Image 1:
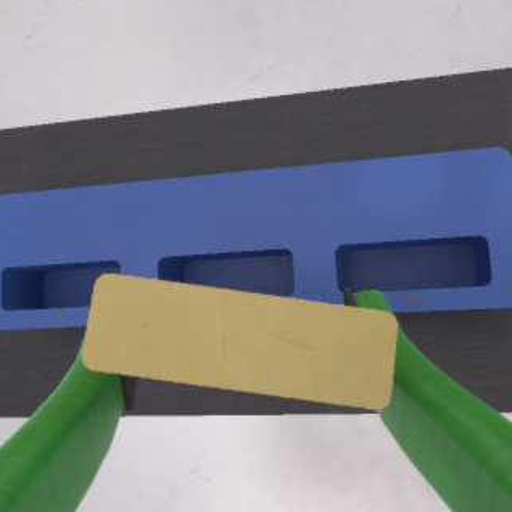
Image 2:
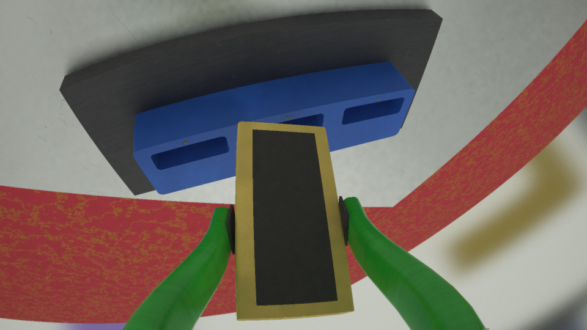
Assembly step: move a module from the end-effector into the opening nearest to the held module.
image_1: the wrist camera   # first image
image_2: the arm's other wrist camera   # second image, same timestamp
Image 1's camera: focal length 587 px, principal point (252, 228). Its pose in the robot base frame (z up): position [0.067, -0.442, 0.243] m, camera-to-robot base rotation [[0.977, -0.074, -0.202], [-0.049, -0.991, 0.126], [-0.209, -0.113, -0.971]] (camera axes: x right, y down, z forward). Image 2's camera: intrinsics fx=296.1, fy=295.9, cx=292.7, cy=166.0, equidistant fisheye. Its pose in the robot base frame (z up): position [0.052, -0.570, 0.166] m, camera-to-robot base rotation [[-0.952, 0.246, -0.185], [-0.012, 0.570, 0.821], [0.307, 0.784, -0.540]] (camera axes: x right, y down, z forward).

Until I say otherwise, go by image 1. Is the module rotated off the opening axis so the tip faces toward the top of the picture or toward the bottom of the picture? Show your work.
Tip at (240, 335)
50 mm back along its center line: (240, 337)
If it were straight, that would be at (190, 349)
The difference has a component of 12.6 px toward the top of the picture
At about 4.55 px/mm, that's 12.6 / 4.55 = 2.8 mm
Its rear end leans asin(2.8 / 50) = 3° that way, so its tip points toward the bottom of the picture
Answer: Down
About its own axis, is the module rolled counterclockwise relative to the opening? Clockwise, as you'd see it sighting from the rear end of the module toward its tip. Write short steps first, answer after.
Across its tip, its midline runs from (165, 324) to (316, 345)
Matched to the opening, that would run from (164, 338) to (316, 331)
So it's rolled about 10° clockwise
Answer: No
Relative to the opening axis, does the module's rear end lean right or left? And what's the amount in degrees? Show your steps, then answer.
Tip at (240, 335)
50 mm back along its center line: (240, 337)
If it were straight, that would be at (190, 349)
The difference has a component of 49.2 px right
At about 4.32 px/mm, that's 49.2 / 4.32 = 11.4 mm
Its rear end leans asin(11.4 / 50) = 13° that way, so its tip points left
Answer: 13 degrees right
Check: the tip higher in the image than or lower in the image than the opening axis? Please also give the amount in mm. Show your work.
Tip at (240, 335), opening at (224, 276)
Gap along the axis ≈ 17.5 mm
Pushed straight in, it lands at (252, 331)
Its miss has a component of 55.7 px toward the bottom of the picture
Scale that way ≈ 2.97 px/mm
Offset = 55.7 / 2.97 = 18.8 mm
Answer: 18.8 mm lower
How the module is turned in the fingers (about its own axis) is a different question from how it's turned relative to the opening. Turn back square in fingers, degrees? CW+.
-12°
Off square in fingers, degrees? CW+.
+12°
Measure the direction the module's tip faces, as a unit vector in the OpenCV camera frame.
[-0.02, 0.17, 0.99]
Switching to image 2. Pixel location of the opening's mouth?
(287, 129)
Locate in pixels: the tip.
(281, 132)
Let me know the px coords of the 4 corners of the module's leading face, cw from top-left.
(238, 121), (326, 127), (319, 143), (236, 138)
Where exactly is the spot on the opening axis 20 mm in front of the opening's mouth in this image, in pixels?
(297, 153)
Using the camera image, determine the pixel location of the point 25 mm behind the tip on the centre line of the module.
(284, 172)
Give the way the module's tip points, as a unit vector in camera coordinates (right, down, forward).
[-0.08, -0.84, 0.53]
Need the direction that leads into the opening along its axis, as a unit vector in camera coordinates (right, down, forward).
[-0.31, -0.78, 0.54]
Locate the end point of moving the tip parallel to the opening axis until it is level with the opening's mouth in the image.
(272, 110)
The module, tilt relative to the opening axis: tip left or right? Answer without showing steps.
Right
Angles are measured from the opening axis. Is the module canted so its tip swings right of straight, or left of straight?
Right
